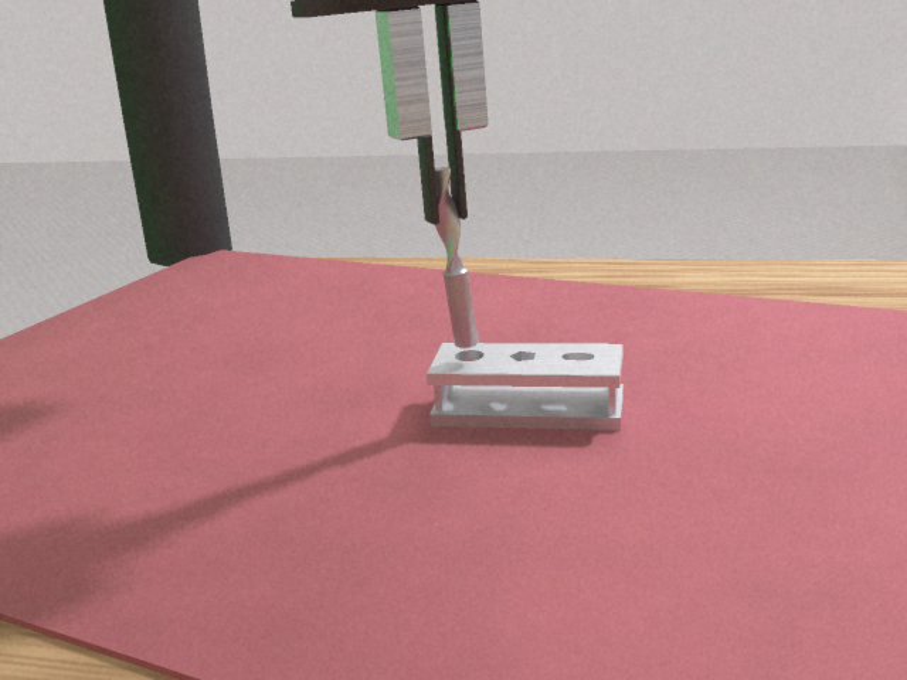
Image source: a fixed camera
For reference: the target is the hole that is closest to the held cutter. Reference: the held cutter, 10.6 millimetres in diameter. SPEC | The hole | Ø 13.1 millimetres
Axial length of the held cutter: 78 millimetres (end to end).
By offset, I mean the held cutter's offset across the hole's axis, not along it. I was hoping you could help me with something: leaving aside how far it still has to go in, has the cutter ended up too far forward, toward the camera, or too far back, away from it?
forward
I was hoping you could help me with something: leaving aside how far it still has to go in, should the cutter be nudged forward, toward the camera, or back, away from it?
back
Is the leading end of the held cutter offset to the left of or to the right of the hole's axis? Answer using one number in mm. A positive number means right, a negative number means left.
-1
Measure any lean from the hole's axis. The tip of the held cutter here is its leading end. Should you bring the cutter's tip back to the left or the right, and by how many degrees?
The left, 4.7°
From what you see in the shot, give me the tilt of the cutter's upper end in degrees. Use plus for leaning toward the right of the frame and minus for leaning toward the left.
-4.7°
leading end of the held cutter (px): (466, 344)
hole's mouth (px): (469, 355)
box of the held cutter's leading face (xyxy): [457, 340, 476, 348]
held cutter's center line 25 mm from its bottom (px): (458, 290)
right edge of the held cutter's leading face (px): (476, 343)
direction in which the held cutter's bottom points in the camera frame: [0.15, 0.91, 0.38]
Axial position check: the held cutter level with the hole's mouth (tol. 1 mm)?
no
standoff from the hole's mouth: 8 mm
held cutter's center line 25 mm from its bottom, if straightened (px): (463, 289)
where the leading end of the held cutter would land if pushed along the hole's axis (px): (468, 361)
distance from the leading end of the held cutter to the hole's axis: 6 mm
